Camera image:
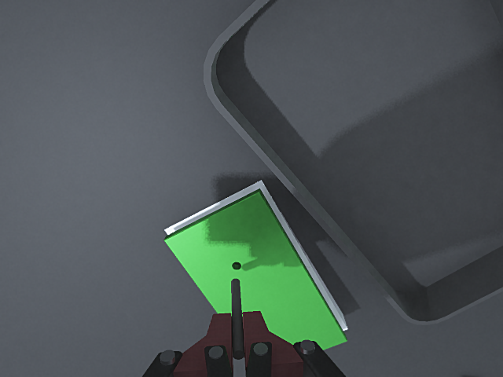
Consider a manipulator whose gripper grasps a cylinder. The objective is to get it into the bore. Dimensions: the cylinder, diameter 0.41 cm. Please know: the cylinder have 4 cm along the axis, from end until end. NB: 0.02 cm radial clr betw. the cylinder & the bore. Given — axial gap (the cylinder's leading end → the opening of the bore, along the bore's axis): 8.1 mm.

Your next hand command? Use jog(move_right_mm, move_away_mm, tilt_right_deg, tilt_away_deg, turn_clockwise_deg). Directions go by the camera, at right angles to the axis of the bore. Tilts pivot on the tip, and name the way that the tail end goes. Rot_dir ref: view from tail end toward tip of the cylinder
jog(-0.5, -3.0, -6, 2, 0)
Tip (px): (235, 282)
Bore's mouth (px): (236, 266)
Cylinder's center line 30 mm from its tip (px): (237, 332)
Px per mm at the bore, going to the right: 2.1
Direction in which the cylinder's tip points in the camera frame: [-0.07, -0.34, 0.94]
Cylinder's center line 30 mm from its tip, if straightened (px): (228, 333)
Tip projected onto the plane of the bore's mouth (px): (237, 271)
